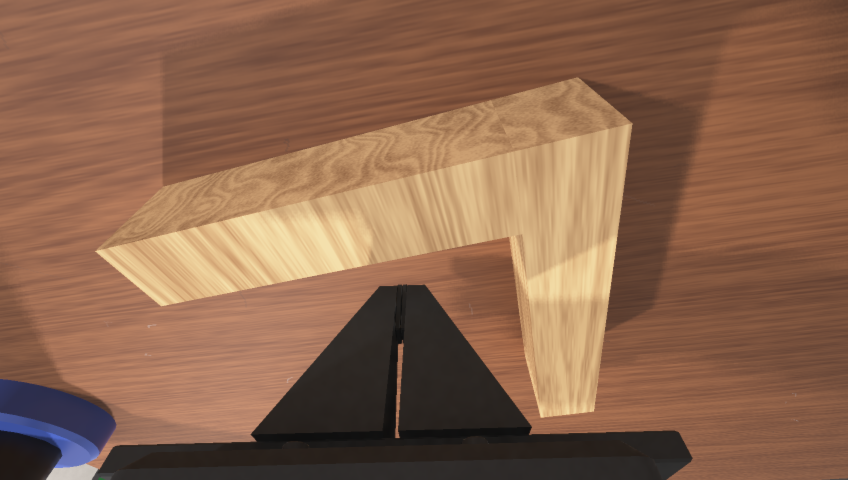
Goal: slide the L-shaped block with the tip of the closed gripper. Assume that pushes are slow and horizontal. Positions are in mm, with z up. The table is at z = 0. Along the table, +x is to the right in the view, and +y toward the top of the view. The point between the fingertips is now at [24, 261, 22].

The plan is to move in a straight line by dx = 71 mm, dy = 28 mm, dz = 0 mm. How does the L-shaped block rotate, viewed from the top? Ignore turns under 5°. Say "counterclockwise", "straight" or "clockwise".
straight

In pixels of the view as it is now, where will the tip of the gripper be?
[639, 227]

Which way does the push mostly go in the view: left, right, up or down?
right

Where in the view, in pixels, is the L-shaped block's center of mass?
[463, 259]

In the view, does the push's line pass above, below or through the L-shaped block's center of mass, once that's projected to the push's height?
Through it

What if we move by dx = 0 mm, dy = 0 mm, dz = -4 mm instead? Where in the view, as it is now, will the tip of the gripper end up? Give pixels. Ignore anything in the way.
[403, 283]

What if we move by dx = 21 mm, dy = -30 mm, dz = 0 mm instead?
[458, 341]
